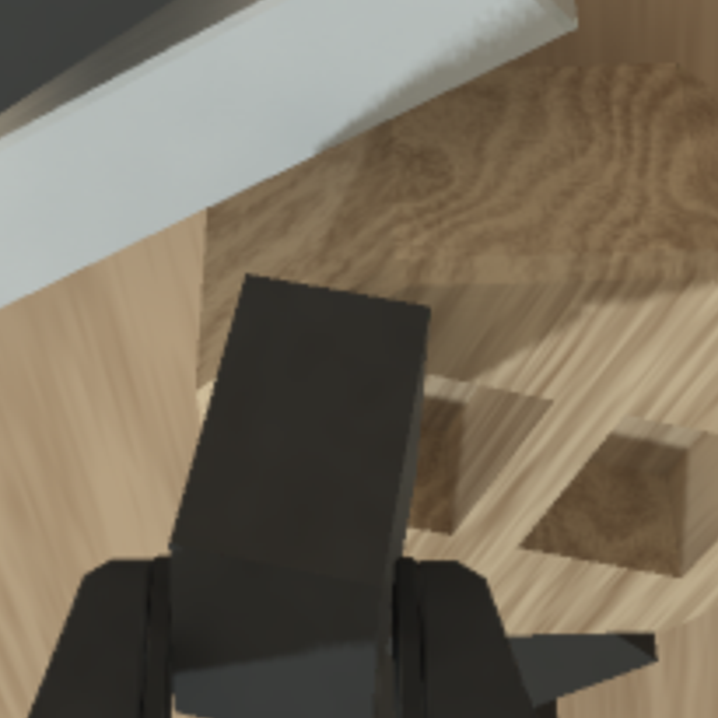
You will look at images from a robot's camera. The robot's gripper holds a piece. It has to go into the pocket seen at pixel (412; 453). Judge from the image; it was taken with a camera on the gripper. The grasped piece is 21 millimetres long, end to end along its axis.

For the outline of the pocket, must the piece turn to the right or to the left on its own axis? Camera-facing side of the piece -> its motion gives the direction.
right

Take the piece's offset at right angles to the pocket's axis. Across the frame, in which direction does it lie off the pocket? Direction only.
left

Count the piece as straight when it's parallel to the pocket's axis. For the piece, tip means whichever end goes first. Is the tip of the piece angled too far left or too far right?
Too far right

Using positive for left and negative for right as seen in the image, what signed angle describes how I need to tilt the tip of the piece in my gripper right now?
11°

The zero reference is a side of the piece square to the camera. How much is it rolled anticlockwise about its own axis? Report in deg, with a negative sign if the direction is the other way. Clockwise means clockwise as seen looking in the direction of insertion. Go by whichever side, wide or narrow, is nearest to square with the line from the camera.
6

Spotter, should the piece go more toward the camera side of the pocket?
No

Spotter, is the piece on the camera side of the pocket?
Yes

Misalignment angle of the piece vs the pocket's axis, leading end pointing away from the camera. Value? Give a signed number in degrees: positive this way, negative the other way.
5

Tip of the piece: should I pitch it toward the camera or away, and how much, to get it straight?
Toward, 5°

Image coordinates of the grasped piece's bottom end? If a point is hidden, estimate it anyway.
[333, 377]

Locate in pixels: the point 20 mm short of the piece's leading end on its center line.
[275, 638]

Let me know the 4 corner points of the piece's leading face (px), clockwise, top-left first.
[245, 273], [431, 306], [416, 474], [244, 441]

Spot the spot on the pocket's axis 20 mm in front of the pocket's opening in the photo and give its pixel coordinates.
[423, 714]

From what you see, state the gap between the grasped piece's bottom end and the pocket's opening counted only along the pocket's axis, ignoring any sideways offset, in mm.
3.9 mm

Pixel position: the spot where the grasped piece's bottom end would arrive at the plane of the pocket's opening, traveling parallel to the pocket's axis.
[333, 330]

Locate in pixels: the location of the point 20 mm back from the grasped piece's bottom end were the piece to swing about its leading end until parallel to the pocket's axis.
[334, 656]
